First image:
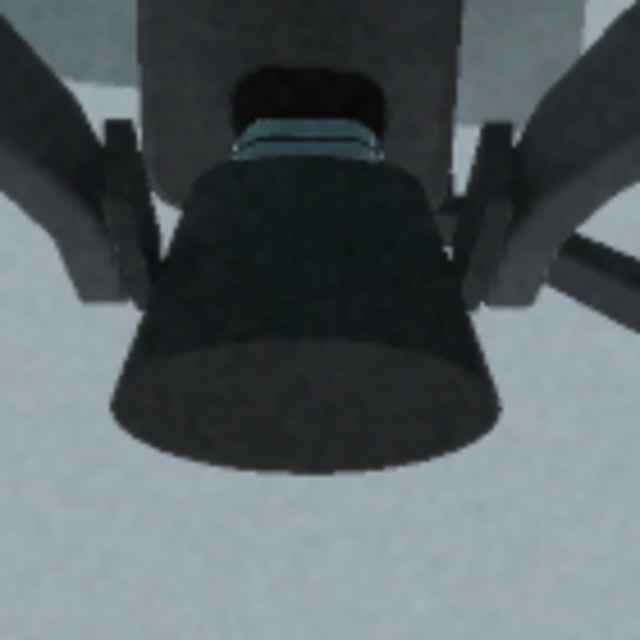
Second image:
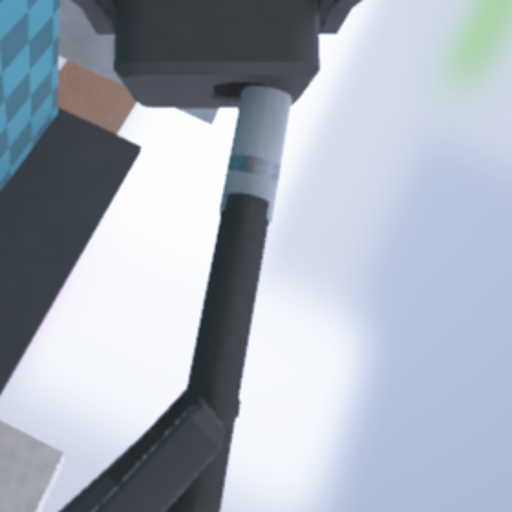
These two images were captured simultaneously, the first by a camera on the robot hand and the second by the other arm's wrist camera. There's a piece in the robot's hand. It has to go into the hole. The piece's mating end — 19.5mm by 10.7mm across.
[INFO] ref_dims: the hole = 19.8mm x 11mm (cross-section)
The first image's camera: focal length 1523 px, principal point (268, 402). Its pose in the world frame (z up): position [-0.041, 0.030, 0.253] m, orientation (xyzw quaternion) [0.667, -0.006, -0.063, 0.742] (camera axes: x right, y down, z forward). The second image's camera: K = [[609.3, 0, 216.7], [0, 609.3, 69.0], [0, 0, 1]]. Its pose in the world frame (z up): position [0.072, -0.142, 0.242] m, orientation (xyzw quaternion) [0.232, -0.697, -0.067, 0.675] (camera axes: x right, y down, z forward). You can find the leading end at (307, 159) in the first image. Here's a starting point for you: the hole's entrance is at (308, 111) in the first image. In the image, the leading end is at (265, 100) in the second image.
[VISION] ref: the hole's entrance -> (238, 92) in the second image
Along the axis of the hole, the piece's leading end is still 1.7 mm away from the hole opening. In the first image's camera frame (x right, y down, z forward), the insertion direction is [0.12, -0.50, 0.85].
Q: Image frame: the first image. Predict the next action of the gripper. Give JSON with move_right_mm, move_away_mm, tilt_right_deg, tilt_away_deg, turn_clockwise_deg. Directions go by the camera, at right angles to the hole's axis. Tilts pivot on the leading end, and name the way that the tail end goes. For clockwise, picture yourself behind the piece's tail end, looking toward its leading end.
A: {"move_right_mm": -1.6, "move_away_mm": -5.6, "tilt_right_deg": -2, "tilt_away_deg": 12, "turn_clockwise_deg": 1}
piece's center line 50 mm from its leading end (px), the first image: (306, 249)
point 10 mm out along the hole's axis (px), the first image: (299, 139)
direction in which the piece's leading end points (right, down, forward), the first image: [0.03, -0.33, 0.94]
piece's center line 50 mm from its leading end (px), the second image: (220, 348)
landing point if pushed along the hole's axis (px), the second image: (265, 92)
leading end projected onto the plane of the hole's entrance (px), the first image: (308, 154)
